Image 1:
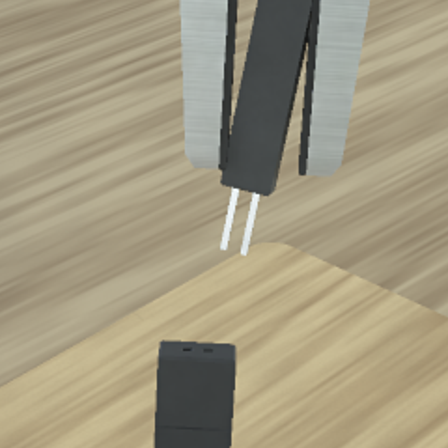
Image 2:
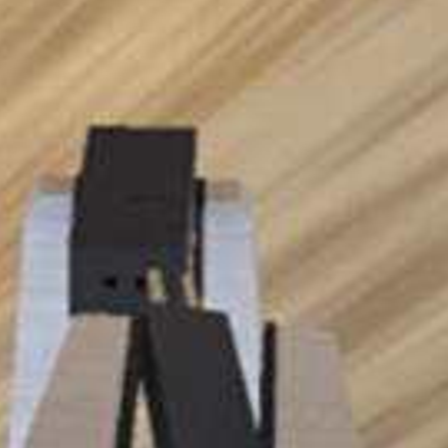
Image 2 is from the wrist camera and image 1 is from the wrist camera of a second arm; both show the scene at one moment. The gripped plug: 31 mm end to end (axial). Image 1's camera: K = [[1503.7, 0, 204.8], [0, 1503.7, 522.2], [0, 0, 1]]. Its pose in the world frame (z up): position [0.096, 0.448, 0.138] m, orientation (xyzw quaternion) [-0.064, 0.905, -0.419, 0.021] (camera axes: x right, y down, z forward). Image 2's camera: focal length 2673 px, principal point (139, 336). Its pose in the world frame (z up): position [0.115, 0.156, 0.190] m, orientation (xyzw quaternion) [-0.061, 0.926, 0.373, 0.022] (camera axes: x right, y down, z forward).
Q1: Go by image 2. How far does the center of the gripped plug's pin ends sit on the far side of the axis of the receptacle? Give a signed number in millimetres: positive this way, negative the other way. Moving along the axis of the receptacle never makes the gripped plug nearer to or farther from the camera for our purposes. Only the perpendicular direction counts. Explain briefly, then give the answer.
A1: Image 2: tip at (169, 277), receptacle at (126, 283)
Image 1: tip at (233, 251), receptacle at (197, 349)
Let g be the gap along the axis, d the offset away from image 2's camera, and s the offset to the right in image 2
s ≈ 3.1 mm
In image 2 it looks -0.9 mm out along the axis: 0.45 g + 0.89 d - 0.01 s = -0.9
In image 1 it looks 12.0 mm out along the axis: 0.95 g - 0.3 d - 0.03 s = 12.0
Solving: g = 10.7 mm, d = -6.4 mm
=> -6.4
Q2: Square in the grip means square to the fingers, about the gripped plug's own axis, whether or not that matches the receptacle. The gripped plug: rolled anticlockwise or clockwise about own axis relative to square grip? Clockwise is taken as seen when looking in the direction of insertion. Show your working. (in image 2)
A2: Across its tip, its midline runs from (147, 273) to (190, 280)
Square in the fingers, that would run from (146, 277) to (191, 277)
So it's rolled about 9° clockwise
=> Clockwise
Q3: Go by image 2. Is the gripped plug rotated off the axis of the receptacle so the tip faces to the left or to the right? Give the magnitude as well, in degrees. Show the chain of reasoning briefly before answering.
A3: Tip at (169, 277)
20 mm back along its center line: (199, 410)
If it were straight, that would be at (156, 408)
The difference has a component of 42.8 px to the right
At about 14.91 px/mm, that's 42.8 / 14.91 = 2.9 mm
Its back end leans asin(2.9 / 20) = 8° that way, so its tip points to the left
=> 8° left
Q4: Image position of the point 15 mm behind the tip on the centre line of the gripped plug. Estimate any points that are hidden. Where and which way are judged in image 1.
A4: (260, 127)
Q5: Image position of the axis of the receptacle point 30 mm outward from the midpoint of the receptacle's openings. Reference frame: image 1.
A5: (212, 92)
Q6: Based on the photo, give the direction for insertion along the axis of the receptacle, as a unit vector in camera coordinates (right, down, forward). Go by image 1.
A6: [-0.06, 0.91, 0.41]
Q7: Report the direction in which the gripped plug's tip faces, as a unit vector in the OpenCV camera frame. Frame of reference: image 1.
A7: [-0.20, 0.89, 0.41]
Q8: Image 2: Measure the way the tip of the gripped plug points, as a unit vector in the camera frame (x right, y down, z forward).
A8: [-0.09, -0.47, 0.88]
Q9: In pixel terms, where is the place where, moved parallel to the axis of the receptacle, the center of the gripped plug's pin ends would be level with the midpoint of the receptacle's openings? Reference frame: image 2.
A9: (174, 216)
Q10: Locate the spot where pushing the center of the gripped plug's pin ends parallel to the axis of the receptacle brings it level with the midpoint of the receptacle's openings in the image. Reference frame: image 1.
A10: (228, 336)
